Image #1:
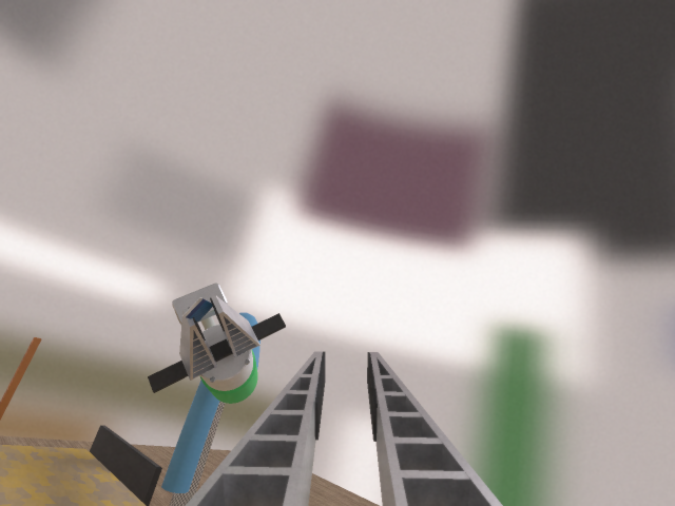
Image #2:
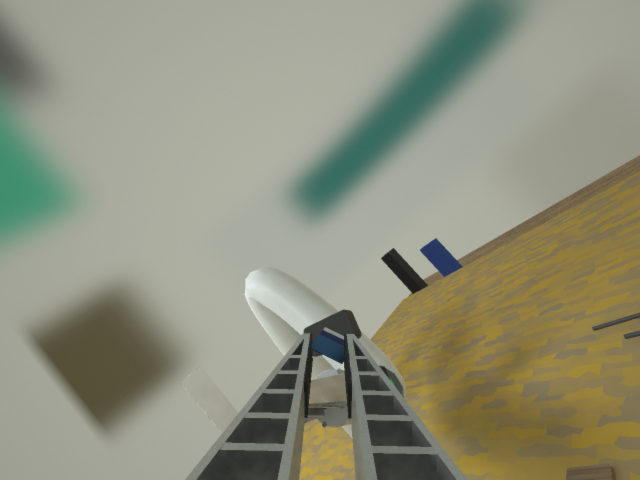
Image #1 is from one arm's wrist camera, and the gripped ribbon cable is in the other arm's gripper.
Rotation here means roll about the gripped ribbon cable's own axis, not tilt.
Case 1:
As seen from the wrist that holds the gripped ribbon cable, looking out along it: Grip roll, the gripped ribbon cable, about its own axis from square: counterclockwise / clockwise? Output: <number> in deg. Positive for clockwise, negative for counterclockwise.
20
